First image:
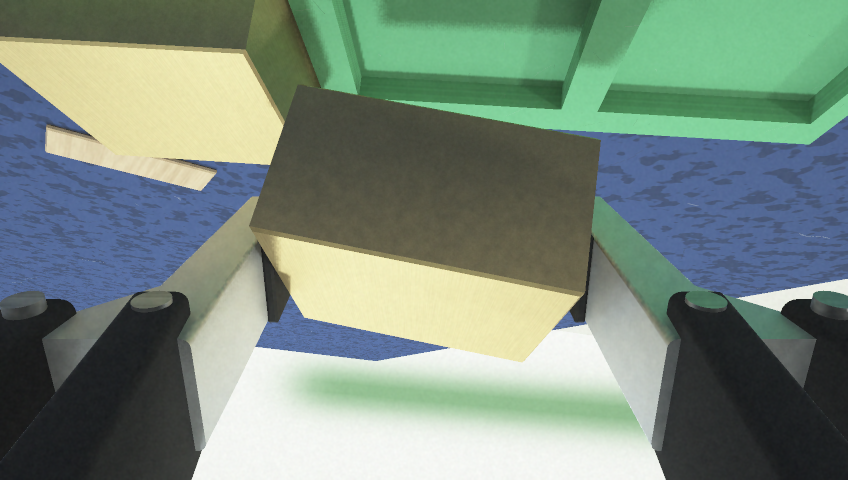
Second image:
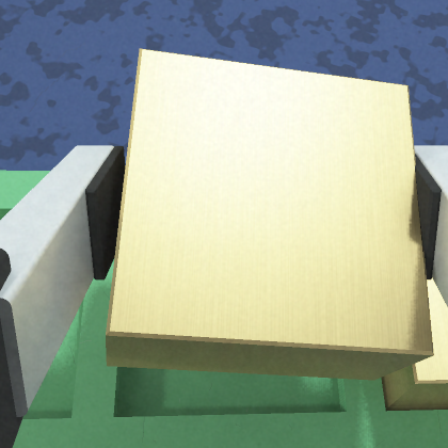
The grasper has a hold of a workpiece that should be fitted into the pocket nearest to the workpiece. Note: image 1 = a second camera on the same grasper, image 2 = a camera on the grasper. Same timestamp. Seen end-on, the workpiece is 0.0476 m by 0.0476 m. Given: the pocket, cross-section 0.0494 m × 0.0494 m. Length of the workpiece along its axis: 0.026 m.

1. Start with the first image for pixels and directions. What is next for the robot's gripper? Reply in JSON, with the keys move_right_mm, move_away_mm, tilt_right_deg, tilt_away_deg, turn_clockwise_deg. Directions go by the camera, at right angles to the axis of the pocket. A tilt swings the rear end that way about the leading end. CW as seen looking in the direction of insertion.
{"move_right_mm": 1.9, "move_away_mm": 0.0, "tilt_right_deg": 7, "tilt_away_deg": 6, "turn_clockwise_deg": -3}
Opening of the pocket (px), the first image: [461, 44]
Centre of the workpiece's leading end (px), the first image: [440, 181]
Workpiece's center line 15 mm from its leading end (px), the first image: [424, 253]
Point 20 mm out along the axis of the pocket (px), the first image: [454, 132]
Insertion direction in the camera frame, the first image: [0.09, -0.95, 0.28]
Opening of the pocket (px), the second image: [230, 303]
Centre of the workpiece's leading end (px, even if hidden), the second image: [247, 246]
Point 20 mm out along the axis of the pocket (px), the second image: [234, 268]
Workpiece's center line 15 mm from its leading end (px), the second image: [264, 217]
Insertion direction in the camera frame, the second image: [-0.09, 0.52, 0.85]
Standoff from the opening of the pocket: 30 mm
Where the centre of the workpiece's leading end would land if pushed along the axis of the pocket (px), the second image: [238, 303]
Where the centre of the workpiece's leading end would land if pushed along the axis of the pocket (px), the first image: [451, 43]

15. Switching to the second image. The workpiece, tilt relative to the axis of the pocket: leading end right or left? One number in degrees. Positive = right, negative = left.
-7

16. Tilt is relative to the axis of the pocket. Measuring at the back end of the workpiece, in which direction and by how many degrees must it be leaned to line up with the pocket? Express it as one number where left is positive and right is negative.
+7°
